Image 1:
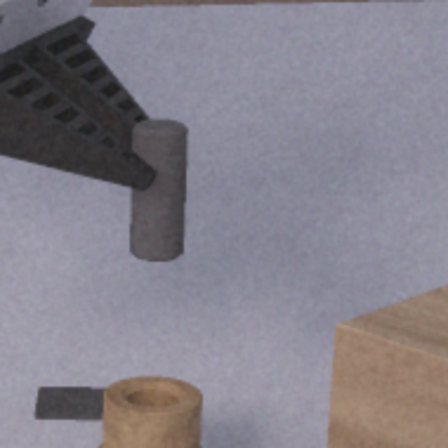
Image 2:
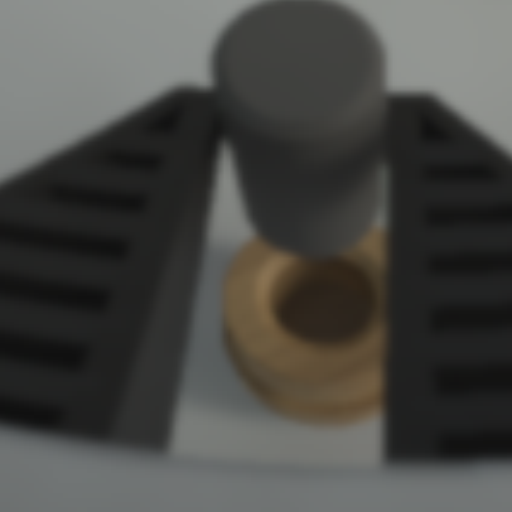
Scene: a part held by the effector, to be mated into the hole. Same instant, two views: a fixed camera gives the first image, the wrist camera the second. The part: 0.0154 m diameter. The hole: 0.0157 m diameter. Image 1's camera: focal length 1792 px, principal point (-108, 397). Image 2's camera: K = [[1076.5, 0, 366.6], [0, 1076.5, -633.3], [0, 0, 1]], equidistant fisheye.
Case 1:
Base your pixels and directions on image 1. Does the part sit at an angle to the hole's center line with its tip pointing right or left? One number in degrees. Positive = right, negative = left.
0.0

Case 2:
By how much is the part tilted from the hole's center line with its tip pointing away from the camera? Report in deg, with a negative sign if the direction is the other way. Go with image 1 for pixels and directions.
0.1
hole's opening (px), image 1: (152, 394)
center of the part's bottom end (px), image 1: (156, 254)
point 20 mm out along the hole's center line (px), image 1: (154, 330)
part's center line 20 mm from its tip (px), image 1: (158, 187)
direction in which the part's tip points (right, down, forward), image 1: [0.03, 0.92, 0.39]
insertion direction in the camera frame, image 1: [0.03, 0.92, 0.39]
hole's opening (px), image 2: (322, 295)
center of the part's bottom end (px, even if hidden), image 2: (312, 202)
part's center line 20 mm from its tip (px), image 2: (305, 137)
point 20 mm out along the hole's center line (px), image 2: (317, 259)
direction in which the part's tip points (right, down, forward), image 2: [-0.01, 0.91, 0.43]
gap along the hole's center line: 43.2 mm
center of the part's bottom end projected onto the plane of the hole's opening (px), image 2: (322, 295)
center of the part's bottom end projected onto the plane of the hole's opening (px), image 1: (152, 394)

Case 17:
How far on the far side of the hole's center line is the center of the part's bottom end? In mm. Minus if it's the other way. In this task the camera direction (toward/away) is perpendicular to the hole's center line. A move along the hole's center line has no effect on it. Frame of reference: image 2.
0.0
